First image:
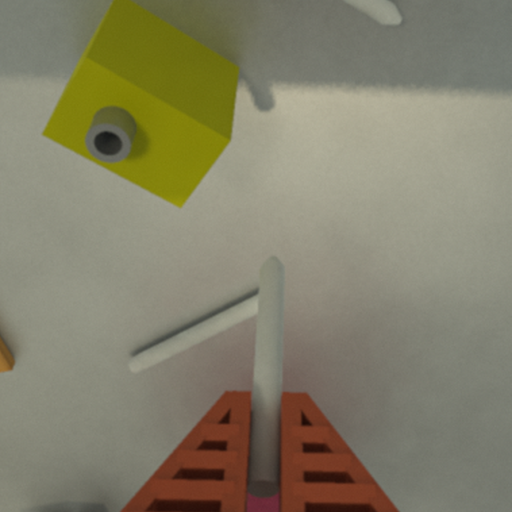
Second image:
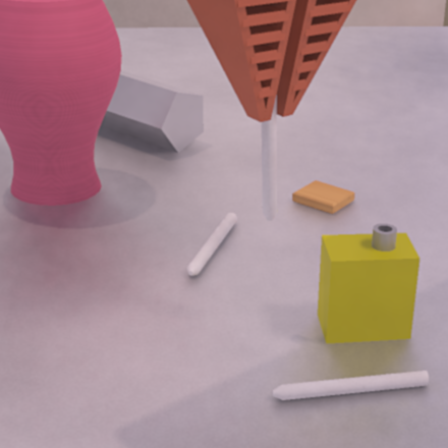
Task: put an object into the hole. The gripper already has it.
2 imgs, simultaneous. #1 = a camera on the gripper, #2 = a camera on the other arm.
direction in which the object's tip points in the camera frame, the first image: [0.02, -0.65, 0.76]
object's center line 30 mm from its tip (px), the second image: (268, 126)
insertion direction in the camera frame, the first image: [0.00, -0.59, 0.81]
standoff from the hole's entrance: 2 mm
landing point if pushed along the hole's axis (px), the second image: (269, 226)
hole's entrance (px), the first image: (108, 143)
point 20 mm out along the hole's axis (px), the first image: (83, 211)
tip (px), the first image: (273, 259)
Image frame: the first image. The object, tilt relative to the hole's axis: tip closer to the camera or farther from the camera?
closer
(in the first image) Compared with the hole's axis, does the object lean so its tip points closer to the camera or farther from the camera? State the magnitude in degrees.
closer, 4.0°
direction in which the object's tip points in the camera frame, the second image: [-0.04, 0.90, 0.43]
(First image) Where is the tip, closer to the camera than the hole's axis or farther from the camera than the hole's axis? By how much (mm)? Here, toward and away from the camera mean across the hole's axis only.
farther, 17 mm
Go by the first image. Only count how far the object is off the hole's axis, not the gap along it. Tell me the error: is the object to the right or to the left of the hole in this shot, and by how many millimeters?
To the right, 32 millimeters
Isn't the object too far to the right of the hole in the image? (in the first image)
Yes
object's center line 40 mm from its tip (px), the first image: (264, 444)
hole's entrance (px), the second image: (385, 228)
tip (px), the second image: (269, 220)
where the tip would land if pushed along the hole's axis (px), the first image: (273, 251)
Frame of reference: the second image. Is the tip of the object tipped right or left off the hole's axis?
right
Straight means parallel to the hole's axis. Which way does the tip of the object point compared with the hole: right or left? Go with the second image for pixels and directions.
Right
